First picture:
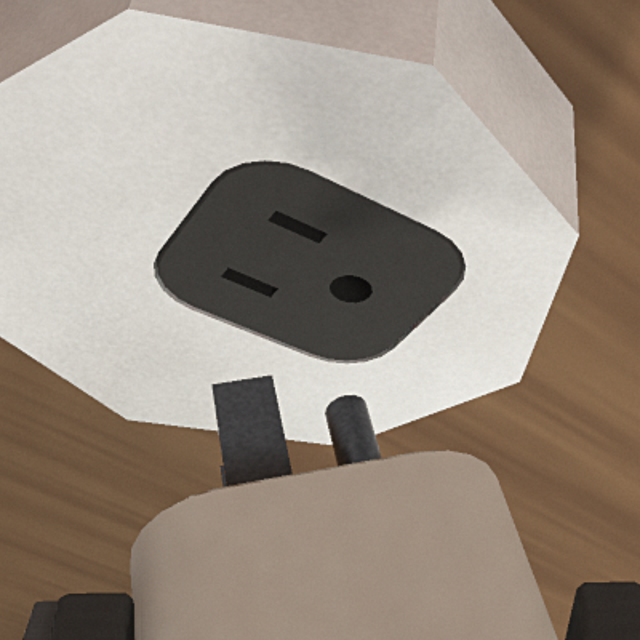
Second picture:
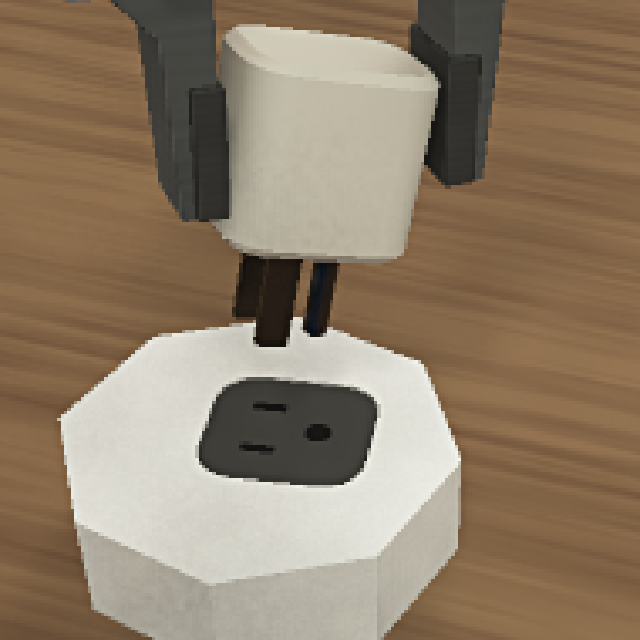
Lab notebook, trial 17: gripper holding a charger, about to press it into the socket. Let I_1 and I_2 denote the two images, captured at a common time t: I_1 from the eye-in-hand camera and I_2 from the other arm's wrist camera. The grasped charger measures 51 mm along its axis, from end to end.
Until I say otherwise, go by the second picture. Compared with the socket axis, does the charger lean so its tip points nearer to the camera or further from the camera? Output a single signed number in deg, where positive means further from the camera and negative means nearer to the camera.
-14.5
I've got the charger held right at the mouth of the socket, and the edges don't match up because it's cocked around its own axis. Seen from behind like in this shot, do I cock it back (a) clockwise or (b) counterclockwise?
a
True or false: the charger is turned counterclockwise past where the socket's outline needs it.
True
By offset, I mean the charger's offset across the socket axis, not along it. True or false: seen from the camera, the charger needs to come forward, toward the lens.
True
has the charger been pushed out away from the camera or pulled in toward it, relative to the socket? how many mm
pushed out away from the camera, 1.6 mm
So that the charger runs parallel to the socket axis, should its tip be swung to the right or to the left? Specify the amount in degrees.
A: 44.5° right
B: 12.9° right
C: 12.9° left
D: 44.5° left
B
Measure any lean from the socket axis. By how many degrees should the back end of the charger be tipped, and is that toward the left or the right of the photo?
12.9°, toward the left.
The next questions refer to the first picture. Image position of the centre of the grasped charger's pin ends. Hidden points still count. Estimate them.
[292, 415]
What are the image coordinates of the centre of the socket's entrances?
[310, 271]
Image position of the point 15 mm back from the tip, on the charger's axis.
[315, 520]
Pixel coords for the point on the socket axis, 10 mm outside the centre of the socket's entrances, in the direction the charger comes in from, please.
[299, 335]
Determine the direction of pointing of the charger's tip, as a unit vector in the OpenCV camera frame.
[-0.31, -0.58, 0.75]
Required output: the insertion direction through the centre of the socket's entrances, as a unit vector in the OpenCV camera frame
[-0.01, -0.72, 0.69]
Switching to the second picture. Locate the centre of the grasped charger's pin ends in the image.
[284, 332]
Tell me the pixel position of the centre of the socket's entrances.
[288, 430]
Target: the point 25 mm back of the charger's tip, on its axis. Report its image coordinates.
[307, 201]
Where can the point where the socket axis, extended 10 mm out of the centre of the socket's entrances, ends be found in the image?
[286, 389]
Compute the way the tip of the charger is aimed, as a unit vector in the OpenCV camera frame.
[-0.20, 0.81, 0.55]
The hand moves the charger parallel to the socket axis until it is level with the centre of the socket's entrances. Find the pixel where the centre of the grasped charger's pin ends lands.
[290, 424]
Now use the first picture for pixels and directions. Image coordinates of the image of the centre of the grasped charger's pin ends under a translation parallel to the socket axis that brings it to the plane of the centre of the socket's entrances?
[316, 264]
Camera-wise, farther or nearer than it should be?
Nearer
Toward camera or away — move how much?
1.5 mm away from the camera.
